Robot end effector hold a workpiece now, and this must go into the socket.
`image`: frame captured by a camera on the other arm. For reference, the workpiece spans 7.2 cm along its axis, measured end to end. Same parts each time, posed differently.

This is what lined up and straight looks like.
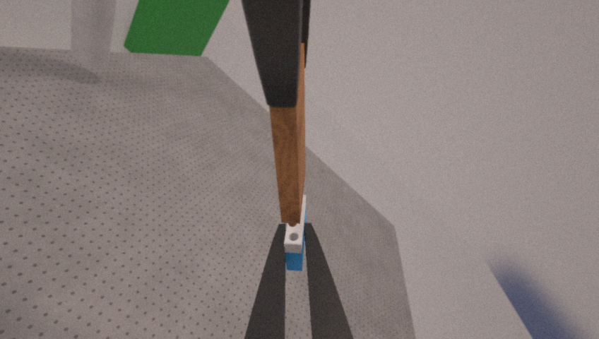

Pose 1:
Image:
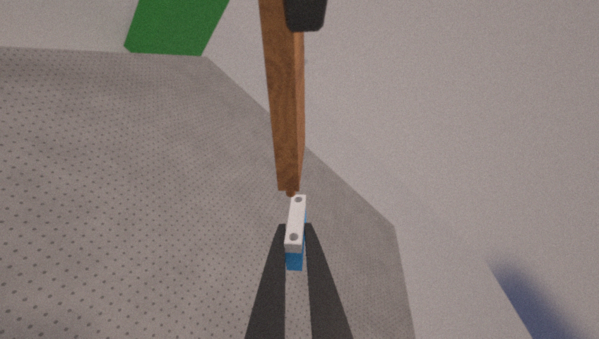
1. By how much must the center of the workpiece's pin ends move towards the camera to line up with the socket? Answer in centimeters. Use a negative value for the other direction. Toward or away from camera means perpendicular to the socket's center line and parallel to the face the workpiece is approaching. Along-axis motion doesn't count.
0.00

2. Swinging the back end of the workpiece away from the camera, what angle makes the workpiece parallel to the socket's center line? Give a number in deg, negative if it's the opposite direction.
0

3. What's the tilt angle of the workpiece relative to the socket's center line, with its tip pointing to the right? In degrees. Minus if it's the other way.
0

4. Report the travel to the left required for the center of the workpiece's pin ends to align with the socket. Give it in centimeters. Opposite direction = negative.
0.00

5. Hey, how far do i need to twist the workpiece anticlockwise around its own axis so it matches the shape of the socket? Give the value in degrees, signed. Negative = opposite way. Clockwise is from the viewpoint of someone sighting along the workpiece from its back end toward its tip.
0

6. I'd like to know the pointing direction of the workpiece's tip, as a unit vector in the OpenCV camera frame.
[0.01, 0.80, 0.60]

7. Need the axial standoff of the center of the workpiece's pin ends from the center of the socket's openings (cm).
2.83 cm

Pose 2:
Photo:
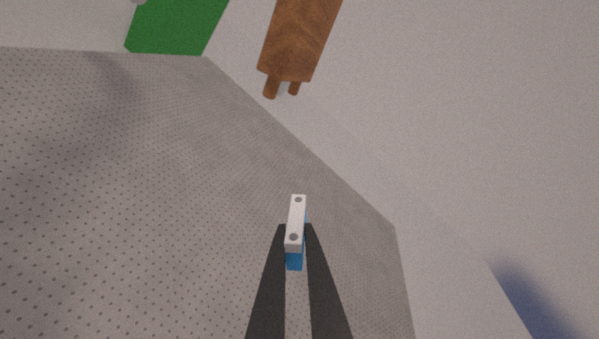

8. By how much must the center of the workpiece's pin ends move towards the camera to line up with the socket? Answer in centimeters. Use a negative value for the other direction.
-0.46

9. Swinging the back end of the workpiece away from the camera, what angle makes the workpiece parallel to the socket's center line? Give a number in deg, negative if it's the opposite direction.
-10

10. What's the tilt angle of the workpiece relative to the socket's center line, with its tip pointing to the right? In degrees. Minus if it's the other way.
-24

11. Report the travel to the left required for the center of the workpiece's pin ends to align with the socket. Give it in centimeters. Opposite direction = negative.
-0.31

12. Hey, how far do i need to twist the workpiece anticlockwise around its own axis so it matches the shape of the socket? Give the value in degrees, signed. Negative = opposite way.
12

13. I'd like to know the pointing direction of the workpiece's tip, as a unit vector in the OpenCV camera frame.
[-0.38, 0.84, 0.38]

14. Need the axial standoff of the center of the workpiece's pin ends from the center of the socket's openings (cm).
6.84 cm

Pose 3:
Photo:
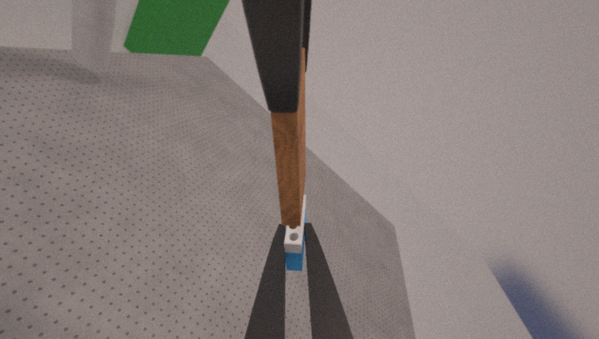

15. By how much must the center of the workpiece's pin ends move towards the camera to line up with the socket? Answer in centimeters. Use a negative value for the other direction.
-0.01

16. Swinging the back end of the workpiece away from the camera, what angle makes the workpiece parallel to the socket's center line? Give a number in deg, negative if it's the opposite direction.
0

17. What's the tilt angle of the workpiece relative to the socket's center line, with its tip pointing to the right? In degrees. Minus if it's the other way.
0

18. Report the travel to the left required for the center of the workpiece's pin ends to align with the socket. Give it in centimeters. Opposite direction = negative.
0.01

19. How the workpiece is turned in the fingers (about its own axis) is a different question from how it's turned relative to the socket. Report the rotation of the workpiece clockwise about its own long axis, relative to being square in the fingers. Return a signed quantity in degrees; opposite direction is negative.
0

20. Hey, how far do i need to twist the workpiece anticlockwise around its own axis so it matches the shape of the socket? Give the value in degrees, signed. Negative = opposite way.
0

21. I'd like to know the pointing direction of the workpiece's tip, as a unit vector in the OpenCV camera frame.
[0.01, 0.80, 0.60]

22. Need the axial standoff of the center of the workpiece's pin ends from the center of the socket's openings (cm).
0.76 cm

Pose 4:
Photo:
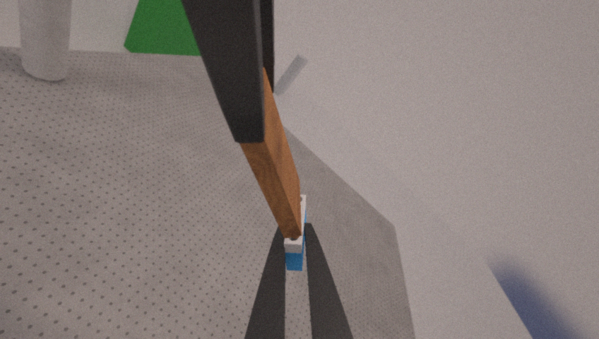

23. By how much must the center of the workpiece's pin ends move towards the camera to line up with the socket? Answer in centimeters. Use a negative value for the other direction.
0.00

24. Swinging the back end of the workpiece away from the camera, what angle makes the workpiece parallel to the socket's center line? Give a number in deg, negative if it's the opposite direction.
3

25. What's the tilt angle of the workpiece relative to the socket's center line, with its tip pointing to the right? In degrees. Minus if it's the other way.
12

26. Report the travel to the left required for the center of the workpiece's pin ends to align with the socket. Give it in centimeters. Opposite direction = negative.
0.01

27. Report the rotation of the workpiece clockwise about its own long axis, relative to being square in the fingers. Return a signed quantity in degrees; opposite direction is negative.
0

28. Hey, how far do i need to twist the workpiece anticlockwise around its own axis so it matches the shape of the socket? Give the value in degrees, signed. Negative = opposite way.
-6

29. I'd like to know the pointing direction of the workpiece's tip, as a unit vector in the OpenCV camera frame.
[0.21, 0.74, 0.63]

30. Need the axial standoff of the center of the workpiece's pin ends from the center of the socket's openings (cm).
0.12 cm

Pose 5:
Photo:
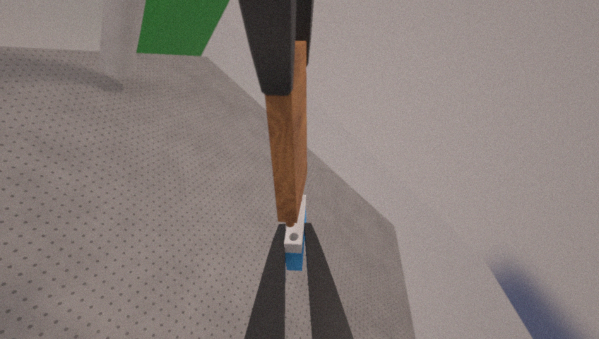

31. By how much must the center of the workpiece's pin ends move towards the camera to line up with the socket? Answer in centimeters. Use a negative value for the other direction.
-0.26

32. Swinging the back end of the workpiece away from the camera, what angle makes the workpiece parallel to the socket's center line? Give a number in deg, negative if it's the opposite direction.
-4

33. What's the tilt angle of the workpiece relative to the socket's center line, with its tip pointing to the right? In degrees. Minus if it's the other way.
0

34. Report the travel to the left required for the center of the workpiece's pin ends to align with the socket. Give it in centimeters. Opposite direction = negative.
-0.03

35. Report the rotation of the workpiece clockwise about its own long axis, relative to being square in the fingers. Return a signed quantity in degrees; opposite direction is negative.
0

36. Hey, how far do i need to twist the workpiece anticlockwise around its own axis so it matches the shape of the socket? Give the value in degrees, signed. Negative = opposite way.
3

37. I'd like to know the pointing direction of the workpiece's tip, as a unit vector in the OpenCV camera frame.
[0.02, 0.84, 0.54]

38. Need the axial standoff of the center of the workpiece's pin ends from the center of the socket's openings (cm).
1.10 cm

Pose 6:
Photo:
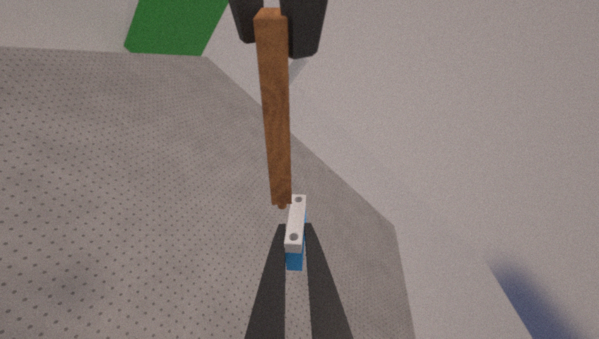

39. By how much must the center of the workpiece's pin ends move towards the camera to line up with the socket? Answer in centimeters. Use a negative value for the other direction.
0.07

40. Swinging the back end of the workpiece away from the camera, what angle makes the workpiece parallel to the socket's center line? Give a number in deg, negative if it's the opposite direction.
0

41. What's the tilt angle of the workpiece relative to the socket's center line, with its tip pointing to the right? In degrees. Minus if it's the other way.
-1

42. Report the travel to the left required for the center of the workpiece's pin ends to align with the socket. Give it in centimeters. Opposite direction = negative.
-0.63

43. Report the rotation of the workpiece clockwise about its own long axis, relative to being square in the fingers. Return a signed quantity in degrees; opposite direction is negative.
30

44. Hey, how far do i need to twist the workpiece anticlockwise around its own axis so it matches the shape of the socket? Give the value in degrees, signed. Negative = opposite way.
-9

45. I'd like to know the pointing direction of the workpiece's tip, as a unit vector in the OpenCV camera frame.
[-0.01, 0.80, 0.60]

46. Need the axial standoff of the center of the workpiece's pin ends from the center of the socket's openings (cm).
2.10 cm
